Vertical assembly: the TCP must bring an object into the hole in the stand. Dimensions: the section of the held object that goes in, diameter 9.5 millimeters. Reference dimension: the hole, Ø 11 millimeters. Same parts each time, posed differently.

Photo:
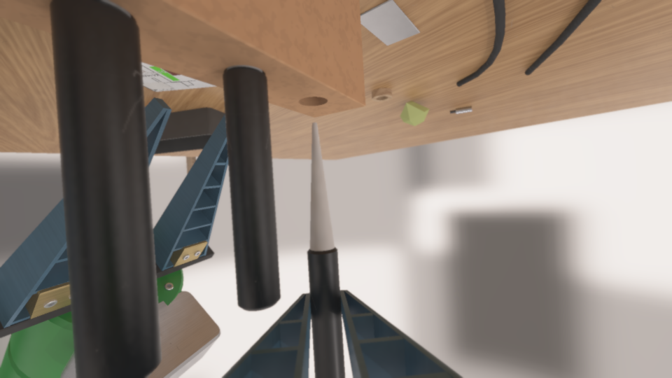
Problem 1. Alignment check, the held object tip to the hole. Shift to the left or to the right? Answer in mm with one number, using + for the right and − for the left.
0.0
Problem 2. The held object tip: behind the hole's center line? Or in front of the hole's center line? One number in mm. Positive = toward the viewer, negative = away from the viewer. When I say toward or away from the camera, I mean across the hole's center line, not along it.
0.0
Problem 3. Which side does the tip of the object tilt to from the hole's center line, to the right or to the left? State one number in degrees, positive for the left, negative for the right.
0
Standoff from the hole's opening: 8.2 mm

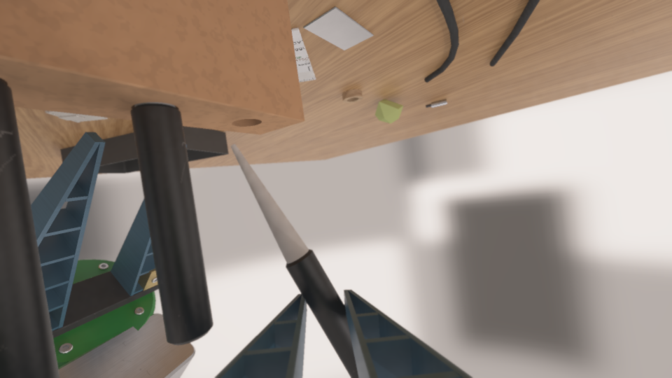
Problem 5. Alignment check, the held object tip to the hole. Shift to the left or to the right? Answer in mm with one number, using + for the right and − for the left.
6.1
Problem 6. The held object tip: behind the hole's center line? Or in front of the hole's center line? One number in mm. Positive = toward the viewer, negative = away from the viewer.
2.0
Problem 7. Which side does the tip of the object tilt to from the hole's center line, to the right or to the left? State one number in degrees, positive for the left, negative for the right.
21
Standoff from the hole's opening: 8.4 mm

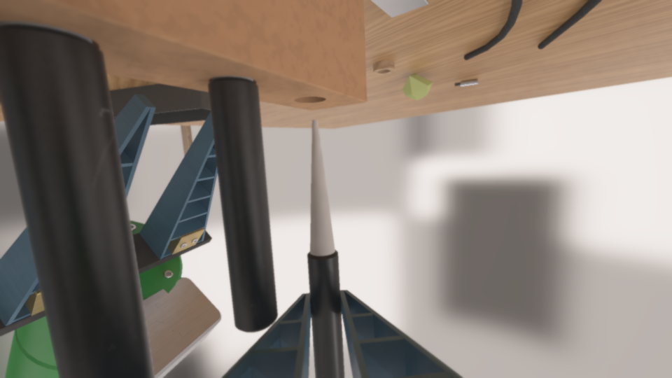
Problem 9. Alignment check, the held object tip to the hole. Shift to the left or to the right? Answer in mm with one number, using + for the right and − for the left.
-1.2
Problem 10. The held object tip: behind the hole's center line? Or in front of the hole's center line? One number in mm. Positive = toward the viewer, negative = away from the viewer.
0.9
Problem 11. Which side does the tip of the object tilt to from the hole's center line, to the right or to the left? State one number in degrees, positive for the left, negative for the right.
0
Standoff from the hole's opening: 7.0 mm

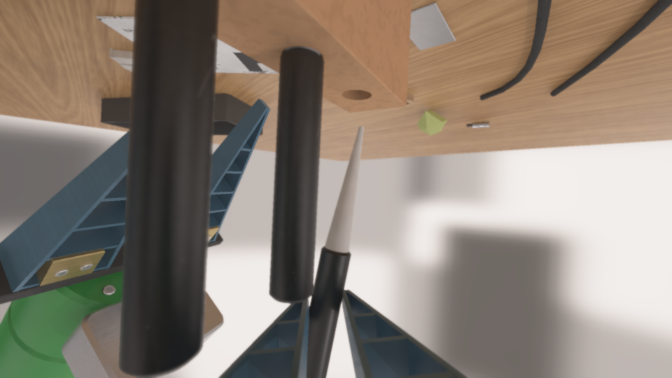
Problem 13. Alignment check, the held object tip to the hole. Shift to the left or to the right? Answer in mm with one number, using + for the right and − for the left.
-2.4
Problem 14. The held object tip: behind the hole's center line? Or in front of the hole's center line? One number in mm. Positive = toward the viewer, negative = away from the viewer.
-3.9
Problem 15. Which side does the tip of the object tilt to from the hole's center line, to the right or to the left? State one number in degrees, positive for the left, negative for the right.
-9
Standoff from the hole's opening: 10.8 mm
